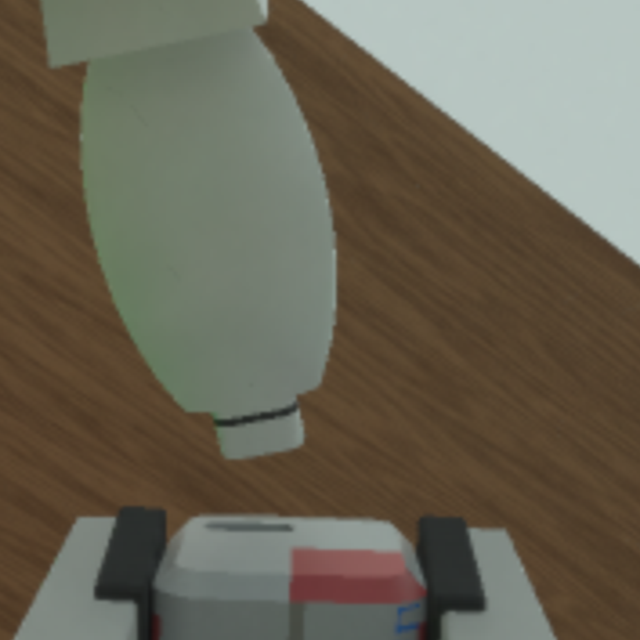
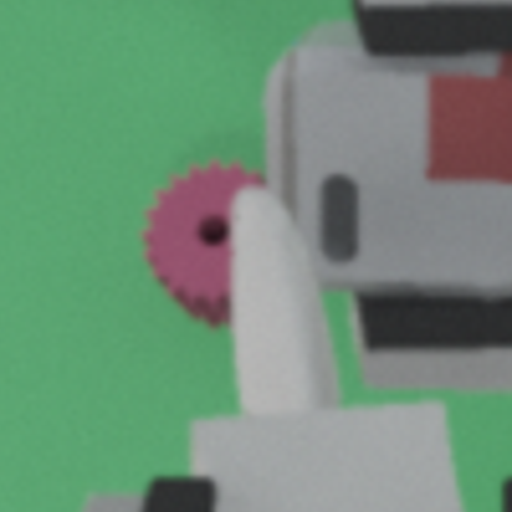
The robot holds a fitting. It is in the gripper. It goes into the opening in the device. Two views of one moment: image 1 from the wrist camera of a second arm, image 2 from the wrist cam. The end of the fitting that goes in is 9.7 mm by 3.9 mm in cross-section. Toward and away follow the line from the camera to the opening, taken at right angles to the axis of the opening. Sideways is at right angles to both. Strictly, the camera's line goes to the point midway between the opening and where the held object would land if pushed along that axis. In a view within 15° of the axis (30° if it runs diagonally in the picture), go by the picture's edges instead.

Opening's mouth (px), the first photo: (249, 527)
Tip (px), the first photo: (263, 447)
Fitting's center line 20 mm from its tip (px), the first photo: (225, 285)
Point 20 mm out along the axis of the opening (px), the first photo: (254, 344)
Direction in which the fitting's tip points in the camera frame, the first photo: [0.20, 0.92, 0.35]
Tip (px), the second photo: (252, 226)
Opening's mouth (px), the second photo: (339, 219)
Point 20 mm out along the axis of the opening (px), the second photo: (309, 277)
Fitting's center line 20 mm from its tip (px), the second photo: (275, 331)
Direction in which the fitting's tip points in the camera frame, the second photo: [-0.17, -0.48, 0.86]
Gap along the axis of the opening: 7 mm
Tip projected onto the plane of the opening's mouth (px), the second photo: (265, 206)
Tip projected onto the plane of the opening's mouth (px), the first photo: (261, 512)

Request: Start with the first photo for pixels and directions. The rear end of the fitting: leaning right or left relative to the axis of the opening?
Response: Left

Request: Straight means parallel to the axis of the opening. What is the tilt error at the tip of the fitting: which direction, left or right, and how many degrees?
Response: Right, 14°

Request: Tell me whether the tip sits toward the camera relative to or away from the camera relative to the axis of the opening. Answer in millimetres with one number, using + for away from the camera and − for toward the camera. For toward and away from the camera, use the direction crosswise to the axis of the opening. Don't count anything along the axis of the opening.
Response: +8

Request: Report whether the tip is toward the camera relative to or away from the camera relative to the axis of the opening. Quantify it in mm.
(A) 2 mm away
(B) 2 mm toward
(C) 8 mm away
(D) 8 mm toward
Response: C

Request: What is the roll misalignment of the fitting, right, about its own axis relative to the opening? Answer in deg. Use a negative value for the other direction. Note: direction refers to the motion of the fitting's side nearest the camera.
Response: -1

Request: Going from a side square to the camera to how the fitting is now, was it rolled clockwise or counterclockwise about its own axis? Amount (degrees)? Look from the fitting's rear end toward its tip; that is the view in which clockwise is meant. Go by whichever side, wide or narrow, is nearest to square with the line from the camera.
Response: Clockwise, 7 degrees

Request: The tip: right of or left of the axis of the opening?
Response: Right

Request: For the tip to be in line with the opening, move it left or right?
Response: Left

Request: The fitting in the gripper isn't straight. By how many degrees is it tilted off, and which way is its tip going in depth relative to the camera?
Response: 16°, tip away from the camera

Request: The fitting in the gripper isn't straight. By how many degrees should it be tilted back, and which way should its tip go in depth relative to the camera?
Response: 16°, tip toward the camera

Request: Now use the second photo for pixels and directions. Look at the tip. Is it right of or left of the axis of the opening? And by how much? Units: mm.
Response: Left, 7 mm

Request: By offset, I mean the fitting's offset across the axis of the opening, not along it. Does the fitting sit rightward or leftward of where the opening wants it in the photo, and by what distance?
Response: Leftward, 7 mm
